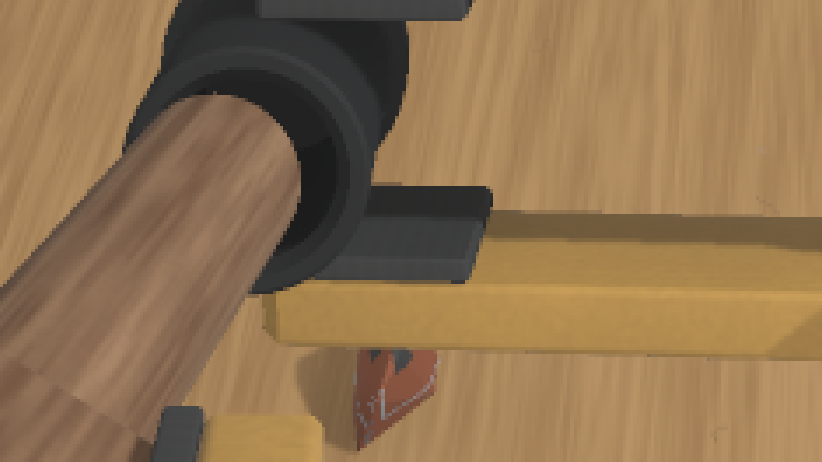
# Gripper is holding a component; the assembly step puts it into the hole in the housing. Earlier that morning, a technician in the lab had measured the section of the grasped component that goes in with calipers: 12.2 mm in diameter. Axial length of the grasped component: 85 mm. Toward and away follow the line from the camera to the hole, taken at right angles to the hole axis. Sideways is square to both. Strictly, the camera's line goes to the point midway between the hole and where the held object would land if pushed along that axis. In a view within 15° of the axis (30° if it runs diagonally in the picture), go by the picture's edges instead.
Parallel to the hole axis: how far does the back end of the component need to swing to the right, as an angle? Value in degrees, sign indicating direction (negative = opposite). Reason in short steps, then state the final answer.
Tip at (220,173)
50 mm back along its center line: (24,436)
If it were straight, that would be at (113,435)
The difference has a component of 82.8 px to the left
At about 19.43 px/mm, that's 82.8 / 19.43 = 4.3 mm
Its back end leans asin(4.3 / 50) = 5° that way, so its tip points to the right
Answer: 5
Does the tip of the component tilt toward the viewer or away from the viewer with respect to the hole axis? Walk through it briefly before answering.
Tip at (220,173)
50 mm back along its center line: (24,436)
If it were straight, that would be at (113,435)
The difference has a component of 35.9 px away from the viewer
At about 19.17 px/mm, that's 35.9 / 19.17 = 1.9 mm
Its back end leans asin(1.9 / 50) = 2° that way, so its tip points toward the viewer
Answer: toward
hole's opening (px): (245,172)
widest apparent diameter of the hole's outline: 184 px
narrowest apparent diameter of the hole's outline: 181 px
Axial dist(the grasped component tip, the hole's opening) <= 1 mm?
yes
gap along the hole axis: 0.6 mm
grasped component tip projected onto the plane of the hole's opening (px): (221,170)
